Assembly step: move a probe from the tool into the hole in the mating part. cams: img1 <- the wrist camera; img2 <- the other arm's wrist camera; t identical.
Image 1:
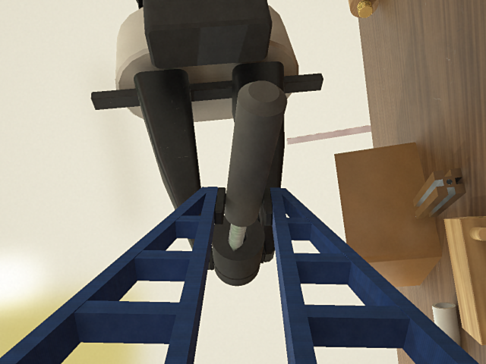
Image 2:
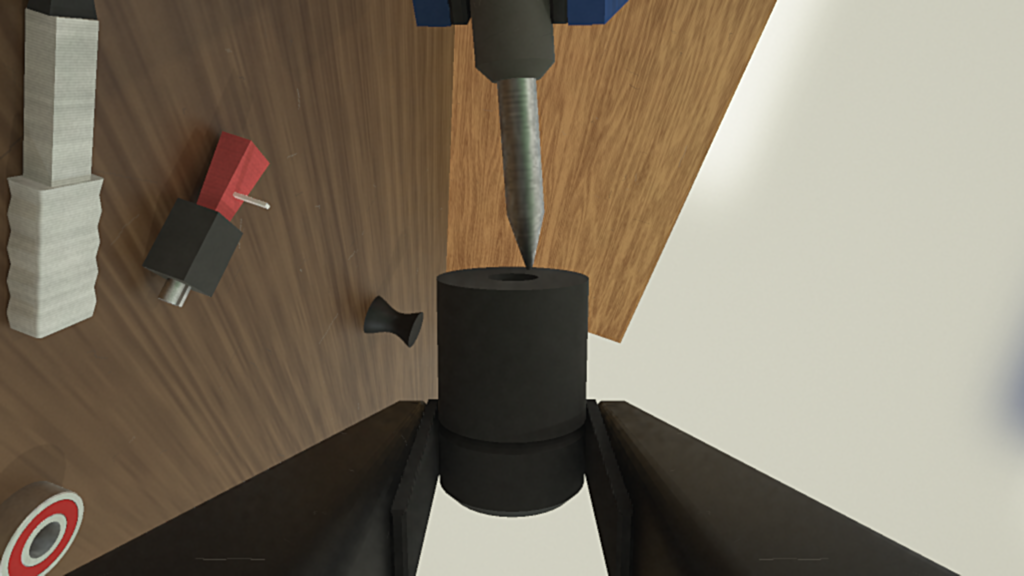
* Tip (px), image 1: (233, 250)
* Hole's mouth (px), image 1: (238, 235)
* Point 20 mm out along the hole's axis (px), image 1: (239, 208)
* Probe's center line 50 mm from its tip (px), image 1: (249, 165)
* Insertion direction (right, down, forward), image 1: [-0.03, 0.55, 0.84]
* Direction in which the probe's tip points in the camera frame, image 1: [-0.10, 0.57, 0.81]
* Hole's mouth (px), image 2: (512, 277)
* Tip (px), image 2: (529, 269)
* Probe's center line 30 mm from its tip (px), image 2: (513, 41)
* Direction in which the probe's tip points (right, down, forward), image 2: [0.07, 0.98, 0.19]
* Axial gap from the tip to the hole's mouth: 0 mm
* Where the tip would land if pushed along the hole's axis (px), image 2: (529, 270)
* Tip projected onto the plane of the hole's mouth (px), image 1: (233, 250)

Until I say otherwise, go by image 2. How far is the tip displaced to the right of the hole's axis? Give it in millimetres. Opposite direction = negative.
+2

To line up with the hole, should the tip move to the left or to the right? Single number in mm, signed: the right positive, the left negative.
-2

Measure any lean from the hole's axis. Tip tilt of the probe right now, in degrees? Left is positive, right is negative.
-4°

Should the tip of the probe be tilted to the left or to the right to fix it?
The tip should be tilted to the left.

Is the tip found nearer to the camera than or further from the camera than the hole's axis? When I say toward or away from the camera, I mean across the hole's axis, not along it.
Further
